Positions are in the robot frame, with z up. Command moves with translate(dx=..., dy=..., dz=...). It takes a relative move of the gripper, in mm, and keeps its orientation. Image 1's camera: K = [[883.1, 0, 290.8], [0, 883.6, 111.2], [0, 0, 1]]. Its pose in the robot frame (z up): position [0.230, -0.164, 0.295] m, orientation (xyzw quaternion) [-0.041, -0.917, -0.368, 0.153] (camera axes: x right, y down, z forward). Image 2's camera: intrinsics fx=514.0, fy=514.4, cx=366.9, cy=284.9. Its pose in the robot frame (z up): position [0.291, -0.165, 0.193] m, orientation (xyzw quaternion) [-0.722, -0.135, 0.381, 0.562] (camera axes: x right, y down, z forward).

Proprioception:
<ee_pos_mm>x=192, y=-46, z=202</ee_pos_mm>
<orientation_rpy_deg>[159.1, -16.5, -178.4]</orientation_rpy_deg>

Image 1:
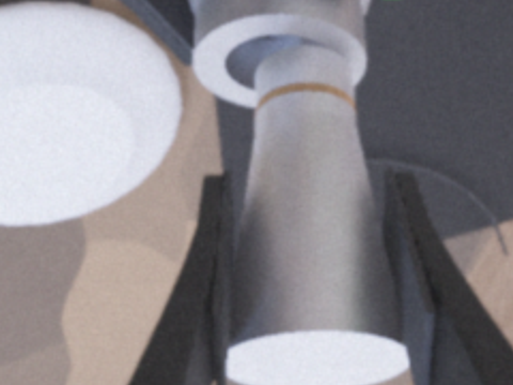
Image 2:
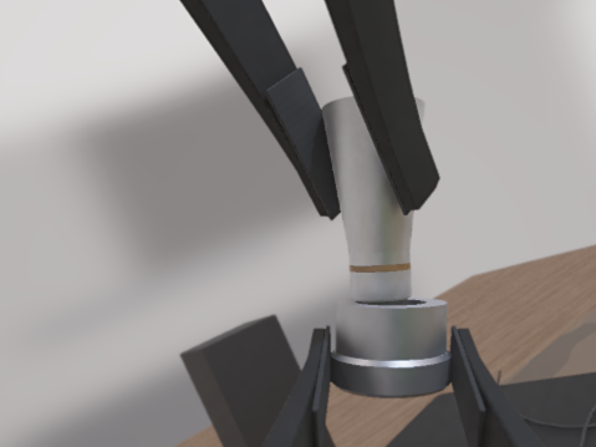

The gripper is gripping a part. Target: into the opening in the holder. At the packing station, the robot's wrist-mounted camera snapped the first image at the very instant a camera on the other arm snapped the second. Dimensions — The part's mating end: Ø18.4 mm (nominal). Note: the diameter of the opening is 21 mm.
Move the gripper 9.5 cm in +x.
translate(dx=95, dy=0, dz=0)
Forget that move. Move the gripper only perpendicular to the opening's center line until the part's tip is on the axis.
translate(dx=5, dy=-1, dz=-1)
